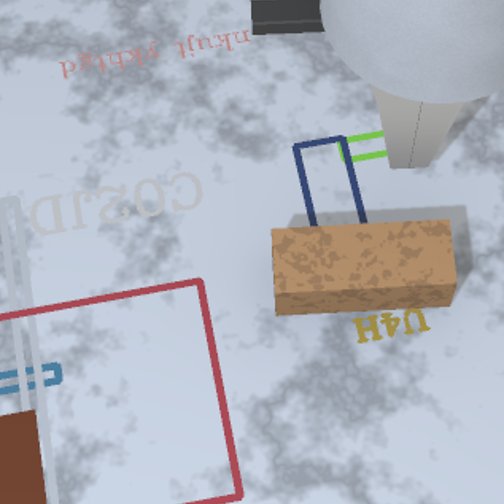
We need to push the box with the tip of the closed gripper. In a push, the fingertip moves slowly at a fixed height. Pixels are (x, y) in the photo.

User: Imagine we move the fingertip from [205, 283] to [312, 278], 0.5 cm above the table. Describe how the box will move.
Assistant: It slides along with almost no turn.
